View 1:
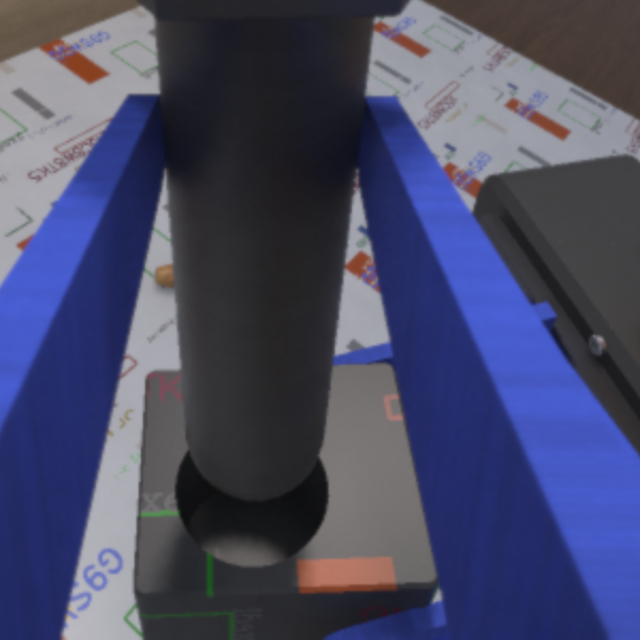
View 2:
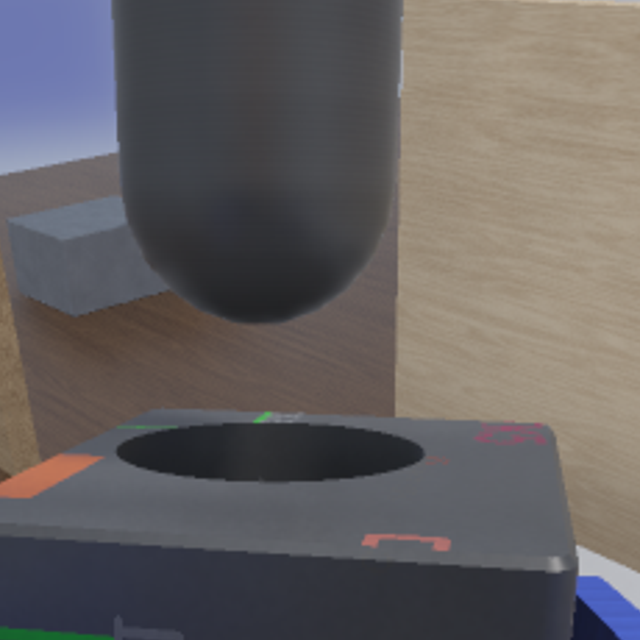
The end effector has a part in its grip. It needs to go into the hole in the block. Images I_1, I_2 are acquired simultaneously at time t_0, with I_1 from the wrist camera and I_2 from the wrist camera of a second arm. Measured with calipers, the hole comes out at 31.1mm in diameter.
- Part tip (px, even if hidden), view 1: (253, 460)
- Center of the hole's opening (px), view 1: (251, 486)
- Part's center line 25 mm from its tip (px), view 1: (255, 384)
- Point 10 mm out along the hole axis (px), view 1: (252, 460)
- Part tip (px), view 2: (258, 322)
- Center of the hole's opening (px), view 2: (270, 448)
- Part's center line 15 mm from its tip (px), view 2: (258, 152)
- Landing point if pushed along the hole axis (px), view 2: (258, 448)
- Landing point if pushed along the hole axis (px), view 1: (253, 492)

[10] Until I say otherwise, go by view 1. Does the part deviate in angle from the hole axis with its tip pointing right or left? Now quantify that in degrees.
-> 0 degrees

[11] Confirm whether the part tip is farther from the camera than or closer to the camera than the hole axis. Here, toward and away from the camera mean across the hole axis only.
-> Closer

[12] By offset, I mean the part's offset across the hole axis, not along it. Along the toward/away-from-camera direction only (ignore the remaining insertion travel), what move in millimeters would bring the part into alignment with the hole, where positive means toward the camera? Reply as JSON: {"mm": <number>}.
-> {"mm": -1.2}
